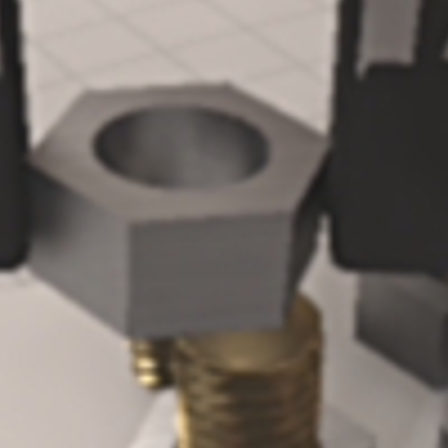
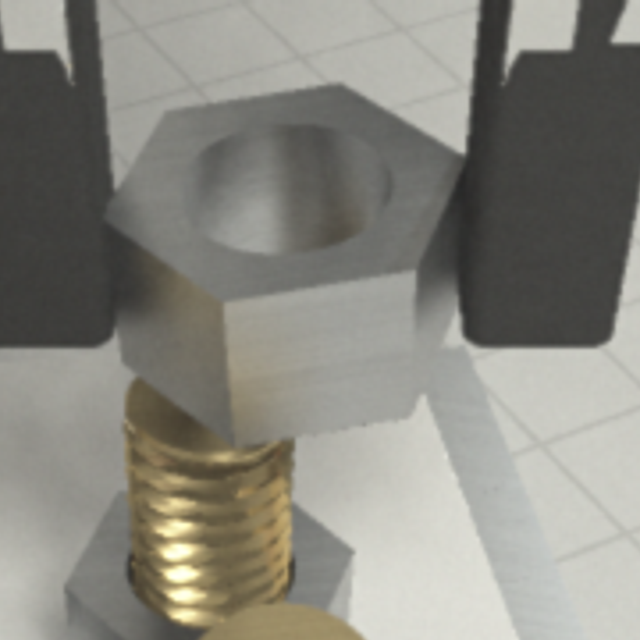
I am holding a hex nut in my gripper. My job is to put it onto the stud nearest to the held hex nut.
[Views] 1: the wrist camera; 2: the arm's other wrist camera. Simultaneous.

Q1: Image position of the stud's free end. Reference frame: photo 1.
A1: (248, 317)
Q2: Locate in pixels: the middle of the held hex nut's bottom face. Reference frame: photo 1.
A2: (176, 261)
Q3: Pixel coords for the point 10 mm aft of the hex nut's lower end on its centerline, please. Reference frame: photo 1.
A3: (181, 148)
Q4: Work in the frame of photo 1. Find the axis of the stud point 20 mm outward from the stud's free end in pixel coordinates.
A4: (248, 93)
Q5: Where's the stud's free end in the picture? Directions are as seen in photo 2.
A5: (209, 400)
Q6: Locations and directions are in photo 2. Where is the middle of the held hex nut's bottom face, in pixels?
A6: (291, 338)
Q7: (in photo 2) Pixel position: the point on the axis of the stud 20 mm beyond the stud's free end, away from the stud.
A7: (205, 96)
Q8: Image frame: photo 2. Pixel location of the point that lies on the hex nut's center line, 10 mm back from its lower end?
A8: (285, 190)
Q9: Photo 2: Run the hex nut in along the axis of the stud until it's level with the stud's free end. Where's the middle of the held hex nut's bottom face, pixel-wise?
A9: (289, 407)
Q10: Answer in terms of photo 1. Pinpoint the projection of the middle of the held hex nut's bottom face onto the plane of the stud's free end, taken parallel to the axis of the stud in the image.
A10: (178, 314)
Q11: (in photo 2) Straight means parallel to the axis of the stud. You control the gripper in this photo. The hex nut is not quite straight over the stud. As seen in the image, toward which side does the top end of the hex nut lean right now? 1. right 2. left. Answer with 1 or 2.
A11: 2
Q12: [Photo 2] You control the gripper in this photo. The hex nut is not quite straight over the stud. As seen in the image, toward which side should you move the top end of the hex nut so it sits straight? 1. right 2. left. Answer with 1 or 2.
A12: 1
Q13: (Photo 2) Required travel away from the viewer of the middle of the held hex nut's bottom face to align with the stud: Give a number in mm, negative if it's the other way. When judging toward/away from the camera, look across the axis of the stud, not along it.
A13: 1
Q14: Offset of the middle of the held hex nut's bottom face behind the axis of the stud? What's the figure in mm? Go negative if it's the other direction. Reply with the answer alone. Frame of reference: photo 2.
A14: -1
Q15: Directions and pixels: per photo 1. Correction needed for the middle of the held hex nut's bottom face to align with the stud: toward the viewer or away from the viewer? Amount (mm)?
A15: 1 mm toward
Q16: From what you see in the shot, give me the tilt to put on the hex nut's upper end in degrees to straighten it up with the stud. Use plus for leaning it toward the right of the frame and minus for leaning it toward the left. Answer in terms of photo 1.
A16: -4°
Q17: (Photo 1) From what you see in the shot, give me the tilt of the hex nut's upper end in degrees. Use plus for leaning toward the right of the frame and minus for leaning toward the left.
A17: 4°
